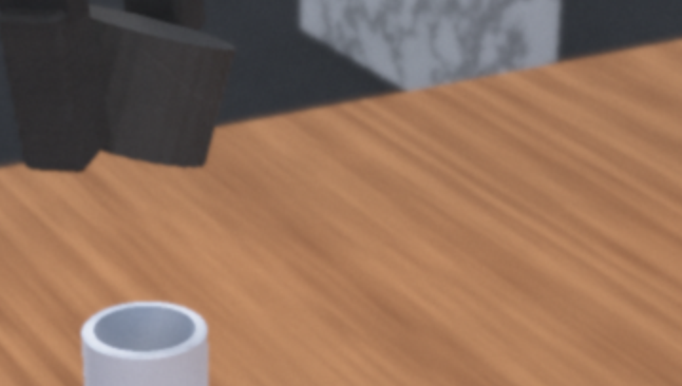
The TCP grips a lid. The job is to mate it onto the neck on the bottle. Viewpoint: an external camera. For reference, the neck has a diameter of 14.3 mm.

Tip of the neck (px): [144, 328]
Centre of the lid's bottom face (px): [119, 142]
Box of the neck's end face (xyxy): [81, 301, 206, 356]
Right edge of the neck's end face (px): [206, 325]
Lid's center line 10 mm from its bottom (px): [142, 53]
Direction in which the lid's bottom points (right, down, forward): [-0.25, 0.95, 0.20]
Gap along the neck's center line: 22.6 mm
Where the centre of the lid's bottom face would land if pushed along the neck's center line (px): [126, 326]
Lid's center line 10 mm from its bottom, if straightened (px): [116, 55]
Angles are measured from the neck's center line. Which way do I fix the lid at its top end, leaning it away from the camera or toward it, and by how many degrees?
Toward the camera, 12°
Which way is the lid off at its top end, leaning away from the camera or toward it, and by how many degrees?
Away from the camera, 12°
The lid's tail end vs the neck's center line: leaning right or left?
Right
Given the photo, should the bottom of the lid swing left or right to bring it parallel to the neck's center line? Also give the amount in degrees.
Right, 16°
